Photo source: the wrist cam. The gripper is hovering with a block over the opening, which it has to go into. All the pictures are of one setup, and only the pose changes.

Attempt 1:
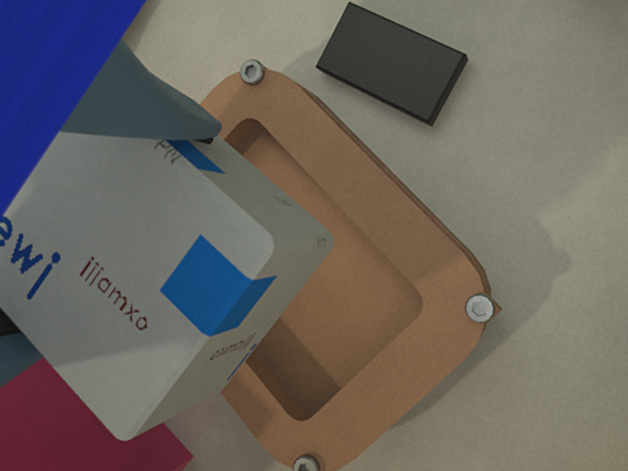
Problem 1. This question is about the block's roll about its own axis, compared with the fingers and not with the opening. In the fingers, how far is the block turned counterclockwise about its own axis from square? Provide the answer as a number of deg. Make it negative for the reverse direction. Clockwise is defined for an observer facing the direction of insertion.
0
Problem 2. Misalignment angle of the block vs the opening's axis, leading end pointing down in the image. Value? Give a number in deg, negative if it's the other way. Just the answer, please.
-1
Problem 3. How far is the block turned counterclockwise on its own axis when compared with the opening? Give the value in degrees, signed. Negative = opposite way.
7
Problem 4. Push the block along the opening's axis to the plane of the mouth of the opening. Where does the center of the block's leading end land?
(236, 222)

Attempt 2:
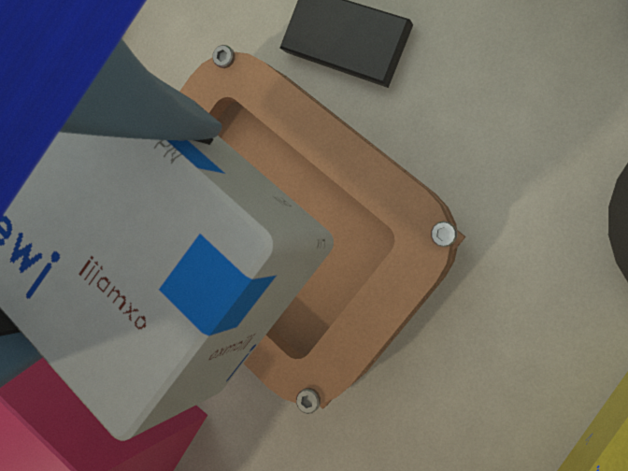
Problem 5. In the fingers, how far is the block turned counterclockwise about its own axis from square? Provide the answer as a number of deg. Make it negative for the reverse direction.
0
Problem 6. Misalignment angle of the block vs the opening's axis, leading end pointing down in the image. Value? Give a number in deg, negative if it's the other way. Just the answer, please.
0
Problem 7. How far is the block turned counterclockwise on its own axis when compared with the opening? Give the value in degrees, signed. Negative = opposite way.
0
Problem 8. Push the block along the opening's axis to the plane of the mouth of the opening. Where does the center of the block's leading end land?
(260, 224)
